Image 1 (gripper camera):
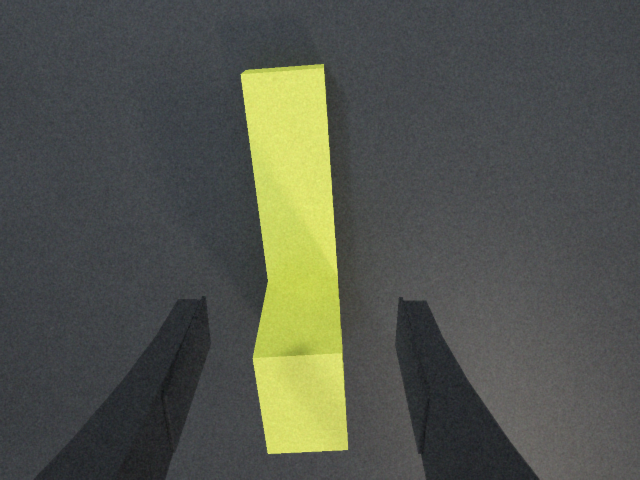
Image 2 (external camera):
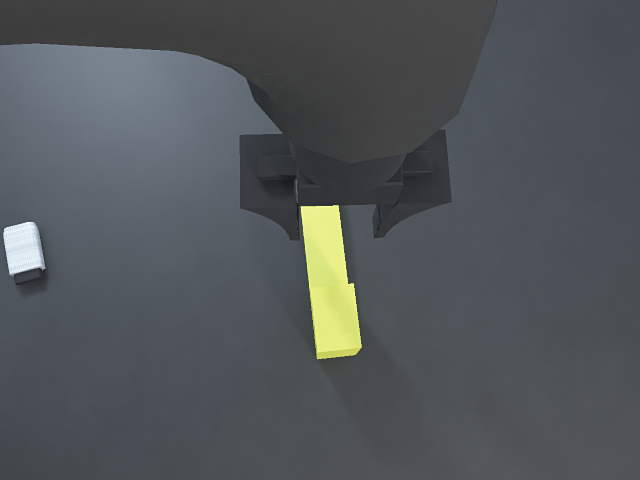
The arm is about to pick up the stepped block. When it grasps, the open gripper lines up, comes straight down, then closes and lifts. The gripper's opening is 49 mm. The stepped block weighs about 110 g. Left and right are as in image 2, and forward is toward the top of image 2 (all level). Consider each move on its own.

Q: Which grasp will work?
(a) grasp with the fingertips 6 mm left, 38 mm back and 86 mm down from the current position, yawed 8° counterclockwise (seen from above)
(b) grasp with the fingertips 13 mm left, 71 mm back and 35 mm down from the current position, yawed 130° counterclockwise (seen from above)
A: (a)

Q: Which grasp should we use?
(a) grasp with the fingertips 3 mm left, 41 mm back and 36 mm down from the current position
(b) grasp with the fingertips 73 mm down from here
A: (a)

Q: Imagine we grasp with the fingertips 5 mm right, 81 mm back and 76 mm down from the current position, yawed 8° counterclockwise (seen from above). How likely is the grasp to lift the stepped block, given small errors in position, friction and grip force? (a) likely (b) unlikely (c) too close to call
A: a

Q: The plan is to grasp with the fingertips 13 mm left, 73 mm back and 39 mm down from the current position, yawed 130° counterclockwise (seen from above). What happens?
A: It slips out as the fingers close.

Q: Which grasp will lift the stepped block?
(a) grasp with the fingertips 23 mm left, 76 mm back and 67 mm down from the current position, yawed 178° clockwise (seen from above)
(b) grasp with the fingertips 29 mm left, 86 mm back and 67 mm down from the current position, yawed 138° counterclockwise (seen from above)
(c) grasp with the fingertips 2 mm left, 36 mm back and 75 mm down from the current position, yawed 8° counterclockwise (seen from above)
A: (c)

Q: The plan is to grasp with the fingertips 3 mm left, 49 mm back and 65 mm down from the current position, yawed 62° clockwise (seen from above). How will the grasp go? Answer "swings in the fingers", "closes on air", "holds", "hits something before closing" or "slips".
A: hits something before closing
